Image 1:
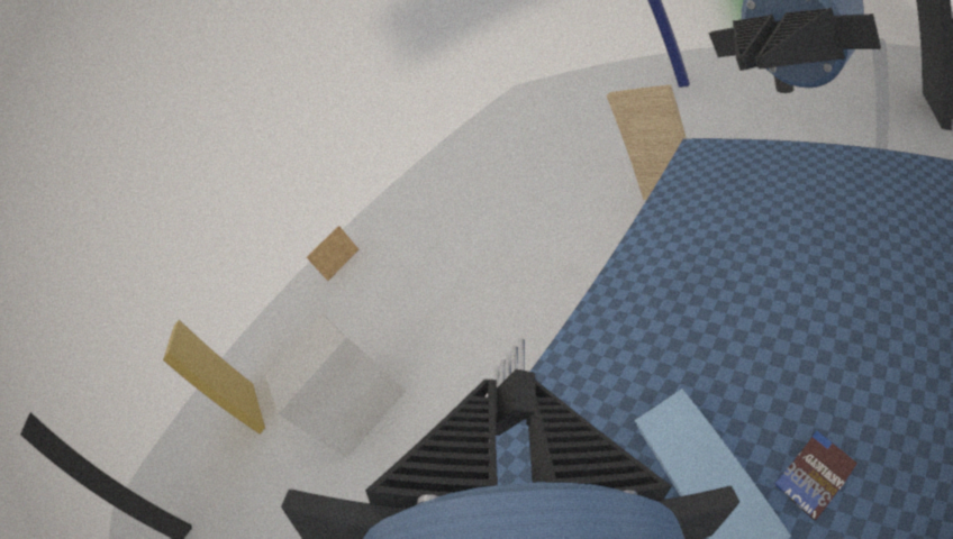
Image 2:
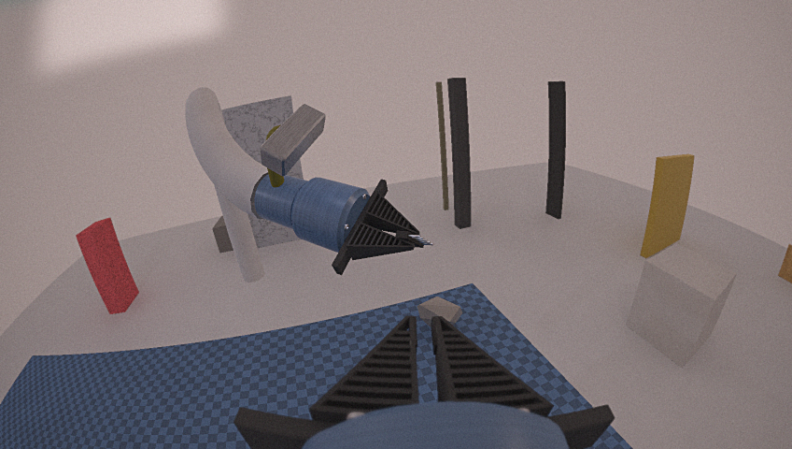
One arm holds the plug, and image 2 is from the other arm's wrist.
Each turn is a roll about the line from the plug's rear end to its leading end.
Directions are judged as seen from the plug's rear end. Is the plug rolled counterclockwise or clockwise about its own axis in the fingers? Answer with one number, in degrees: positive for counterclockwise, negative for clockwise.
-17.6
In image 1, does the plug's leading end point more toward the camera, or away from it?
away
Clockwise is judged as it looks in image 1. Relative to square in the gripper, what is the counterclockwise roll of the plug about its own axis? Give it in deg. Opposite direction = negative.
-17.6
